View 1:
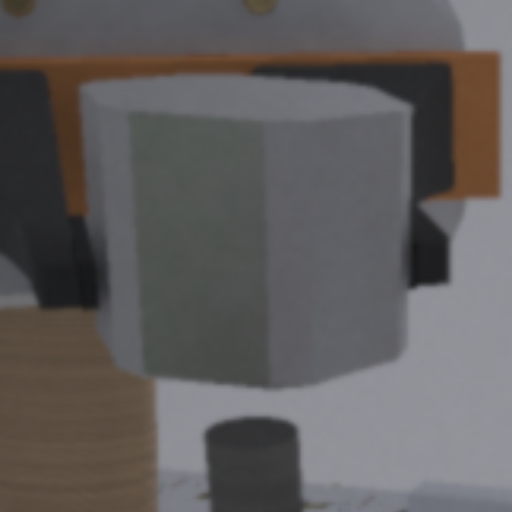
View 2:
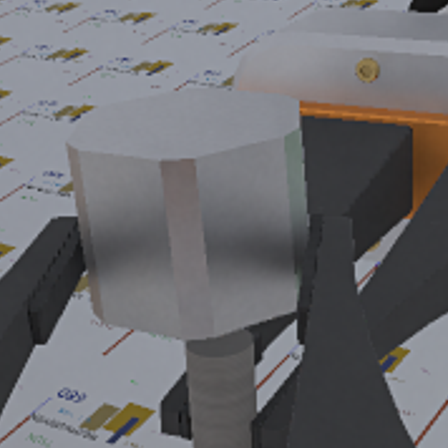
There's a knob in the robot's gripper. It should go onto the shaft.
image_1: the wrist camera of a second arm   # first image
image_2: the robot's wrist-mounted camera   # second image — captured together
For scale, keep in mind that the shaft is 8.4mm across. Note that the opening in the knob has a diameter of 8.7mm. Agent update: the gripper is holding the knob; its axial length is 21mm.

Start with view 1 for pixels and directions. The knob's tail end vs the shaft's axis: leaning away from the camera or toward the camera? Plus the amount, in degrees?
0 degrees

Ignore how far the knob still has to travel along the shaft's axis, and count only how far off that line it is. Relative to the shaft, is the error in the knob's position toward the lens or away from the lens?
Away from the lens
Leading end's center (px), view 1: [252, 342]
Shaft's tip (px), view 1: [251, 432]
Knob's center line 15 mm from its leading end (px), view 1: [248, 168]
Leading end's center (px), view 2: [206, 288]
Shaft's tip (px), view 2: [219, 340]
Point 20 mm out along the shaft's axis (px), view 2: [208, 188]
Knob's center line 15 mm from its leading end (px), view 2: [193, 169]
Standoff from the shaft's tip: 8 mm
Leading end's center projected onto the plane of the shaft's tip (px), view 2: [211, 346]
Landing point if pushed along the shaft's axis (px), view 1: [258, 426]

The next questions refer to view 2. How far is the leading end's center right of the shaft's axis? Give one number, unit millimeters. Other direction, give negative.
-1

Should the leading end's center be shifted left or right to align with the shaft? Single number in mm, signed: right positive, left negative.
1
